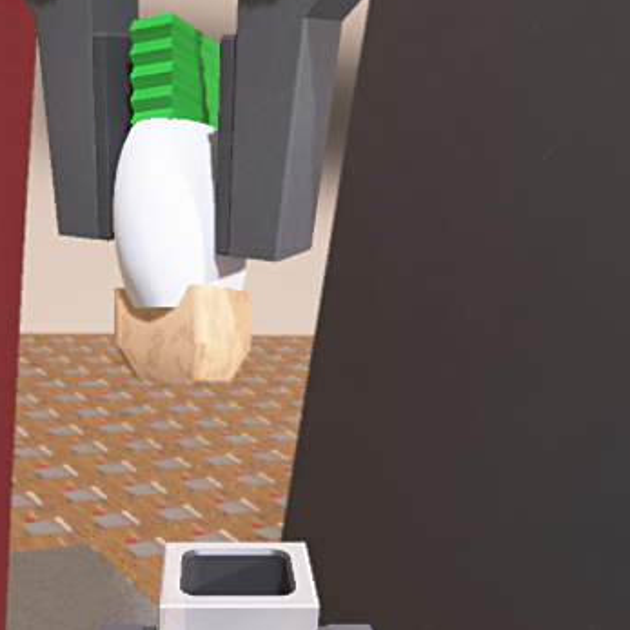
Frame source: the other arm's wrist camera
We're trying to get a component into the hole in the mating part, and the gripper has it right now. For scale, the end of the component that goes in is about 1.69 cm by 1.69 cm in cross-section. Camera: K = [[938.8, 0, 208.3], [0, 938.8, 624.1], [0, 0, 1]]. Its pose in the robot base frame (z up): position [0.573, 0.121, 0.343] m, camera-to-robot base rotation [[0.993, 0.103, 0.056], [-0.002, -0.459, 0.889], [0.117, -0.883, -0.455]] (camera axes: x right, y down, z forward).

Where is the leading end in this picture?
(184,380)

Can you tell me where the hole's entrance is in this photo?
(236,571)

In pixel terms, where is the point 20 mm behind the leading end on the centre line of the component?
(184,245)

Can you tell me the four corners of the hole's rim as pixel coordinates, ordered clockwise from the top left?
(186,550), (285,550), (292,594), (183,594)

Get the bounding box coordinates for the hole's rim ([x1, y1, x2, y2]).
[183, 550, 292, 594]

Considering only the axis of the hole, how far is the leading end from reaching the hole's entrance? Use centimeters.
3.14 cm

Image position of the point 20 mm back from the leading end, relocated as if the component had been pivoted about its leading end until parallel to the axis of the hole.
(182,245)

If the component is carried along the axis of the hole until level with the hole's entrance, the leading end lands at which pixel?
(186,560)

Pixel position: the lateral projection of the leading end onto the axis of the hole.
(239,387)

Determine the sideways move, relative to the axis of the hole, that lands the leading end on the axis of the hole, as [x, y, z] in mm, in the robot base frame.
[8.7, -4.5, 0.9]

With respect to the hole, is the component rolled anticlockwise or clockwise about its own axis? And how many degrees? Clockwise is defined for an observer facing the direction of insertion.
28.2° clockwise

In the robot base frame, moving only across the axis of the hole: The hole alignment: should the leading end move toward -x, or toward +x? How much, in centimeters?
0.87 cm +x

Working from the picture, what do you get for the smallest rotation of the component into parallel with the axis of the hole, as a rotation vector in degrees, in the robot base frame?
[14, 0, 2]

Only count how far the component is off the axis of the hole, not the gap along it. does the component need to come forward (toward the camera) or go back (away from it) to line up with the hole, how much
forward, 4.4 mm

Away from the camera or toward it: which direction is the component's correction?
Toward the camera.

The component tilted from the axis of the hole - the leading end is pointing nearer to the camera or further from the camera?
nearer

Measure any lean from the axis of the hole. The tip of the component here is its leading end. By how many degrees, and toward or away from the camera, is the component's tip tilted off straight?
14.0 degrees, toward the camera.

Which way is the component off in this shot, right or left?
It's off to the left.

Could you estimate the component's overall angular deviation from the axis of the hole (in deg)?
14.0
